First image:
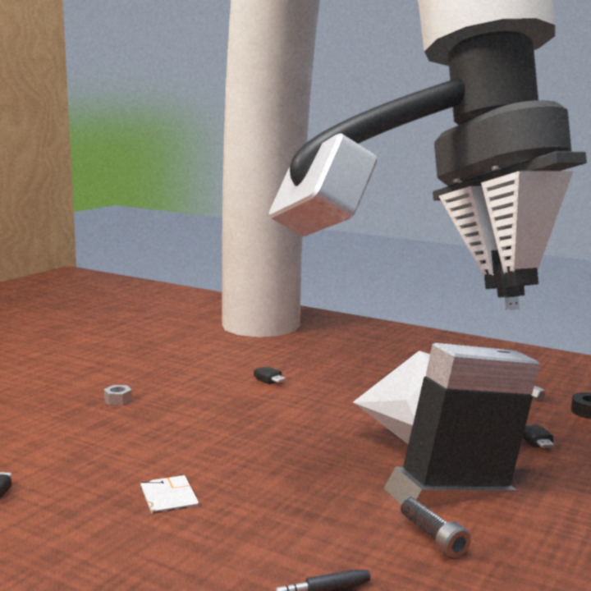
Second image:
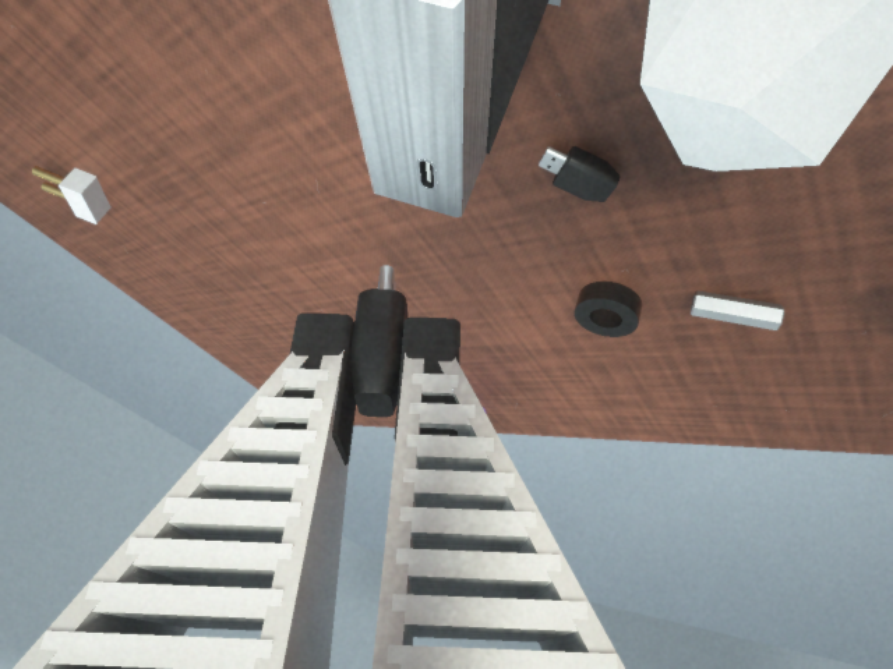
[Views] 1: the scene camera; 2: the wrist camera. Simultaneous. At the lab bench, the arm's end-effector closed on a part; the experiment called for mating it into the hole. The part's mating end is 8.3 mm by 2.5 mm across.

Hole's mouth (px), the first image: [503, 351]
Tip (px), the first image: [512, 309]
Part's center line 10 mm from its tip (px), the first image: [510, 291]
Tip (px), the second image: [388, 277]
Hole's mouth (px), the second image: [427, 174]
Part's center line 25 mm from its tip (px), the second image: [374, 405]
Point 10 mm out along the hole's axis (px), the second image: [409, 216]
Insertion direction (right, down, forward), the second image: [0.33, -0.88, 0.34]
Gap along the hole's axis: 23.2 mm
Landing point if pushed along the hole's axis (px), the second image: [431, 176]
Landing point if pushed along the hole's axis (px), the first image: [502, 351]

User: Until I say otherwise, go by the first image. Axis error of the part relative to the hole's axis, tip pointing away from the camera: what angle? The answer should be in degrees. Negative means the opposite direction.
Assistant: -7.3

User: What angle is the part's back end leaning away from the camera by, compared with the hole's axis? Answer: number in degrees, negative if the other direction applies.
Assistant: 7.3

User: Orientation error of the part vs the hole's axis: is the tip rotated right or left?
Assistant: Right

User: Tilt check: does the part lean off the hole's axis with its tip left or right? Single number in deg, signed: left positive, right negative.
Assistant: -18.3

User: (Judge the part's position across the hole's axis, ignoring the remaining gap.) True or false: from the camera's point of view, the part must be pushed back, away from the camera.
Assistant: False

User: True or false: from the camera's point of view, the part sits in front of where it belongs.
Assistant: False
